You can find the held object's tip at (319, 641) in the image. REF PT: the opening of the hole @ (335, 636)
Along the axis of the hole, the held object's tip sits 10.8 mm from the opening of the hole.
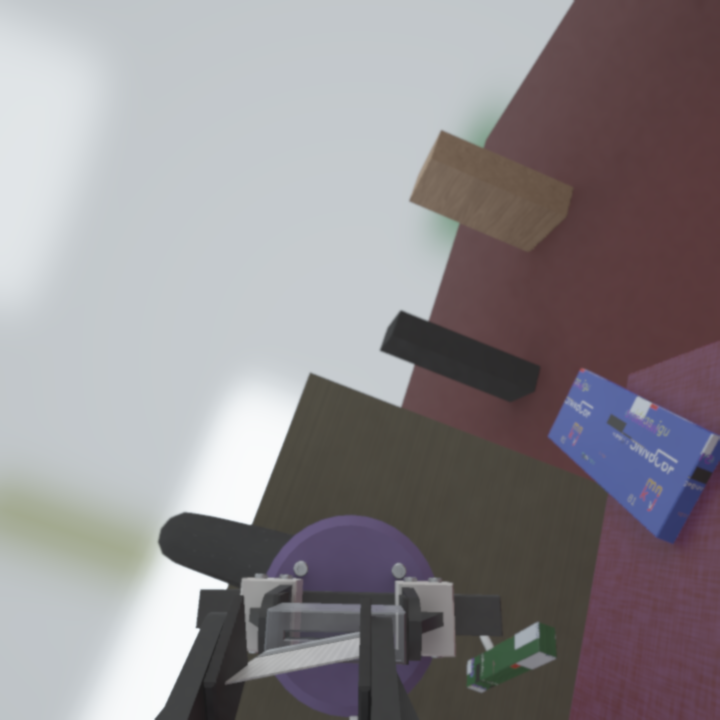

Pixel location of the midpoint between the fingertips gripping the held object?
(303, 633)

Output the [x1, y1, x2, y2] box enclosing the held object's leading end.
[269, 630, 369, 652]

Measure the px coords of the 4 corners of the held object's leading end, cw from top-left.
(269, 649), (369, 630), (369, 632), (270, 652)

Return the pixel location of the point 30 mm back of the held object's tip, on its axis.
(292, 666)

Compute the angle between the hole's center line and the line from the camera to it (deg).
7 degrees

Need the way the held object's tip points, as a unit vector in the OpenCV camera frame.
[0.06, 0.36, 0.93]

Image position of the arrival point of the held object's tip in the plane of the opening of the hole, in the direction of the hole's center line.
(324, 634)

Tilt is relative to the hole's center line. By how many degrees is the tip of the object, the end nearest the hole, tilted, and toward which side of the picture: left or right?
2° to the right

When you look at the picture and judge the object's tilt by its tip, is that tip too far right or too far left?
The tip is too far right.

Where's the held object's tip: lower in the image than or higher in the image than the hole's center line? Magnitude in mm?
0 mm

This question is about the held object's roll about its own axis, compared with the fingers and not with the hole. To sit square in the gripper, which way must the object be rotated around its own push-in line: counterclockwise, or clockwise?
It must be rotated clockwise, by 12 degrees.

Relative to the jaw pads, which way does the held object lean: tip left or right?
Right

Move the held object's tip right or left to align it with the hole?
Right

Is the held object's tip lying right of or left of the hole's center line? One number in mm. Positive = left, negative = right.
2

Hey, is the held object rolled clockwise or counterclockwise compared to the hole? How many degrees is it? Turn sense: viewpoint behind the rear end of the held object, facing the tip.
Counterclockwise, 12 degrees
